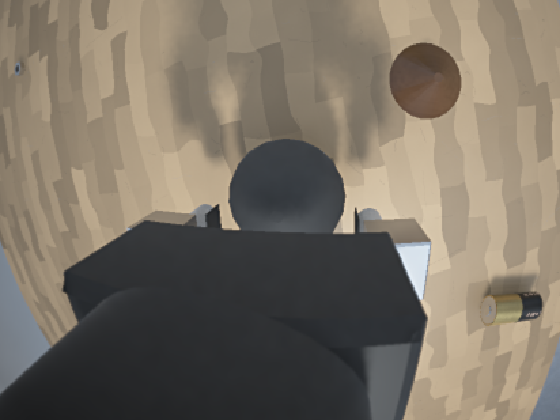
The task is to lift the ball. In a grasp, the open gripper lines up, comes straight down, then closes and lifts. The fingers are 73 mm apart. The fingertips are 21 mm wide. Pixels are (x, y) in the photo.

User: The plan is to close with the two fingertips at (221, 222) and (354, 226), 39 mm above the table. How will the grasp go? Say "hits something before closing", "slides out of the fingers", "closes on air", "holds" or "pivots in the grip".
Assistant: holds
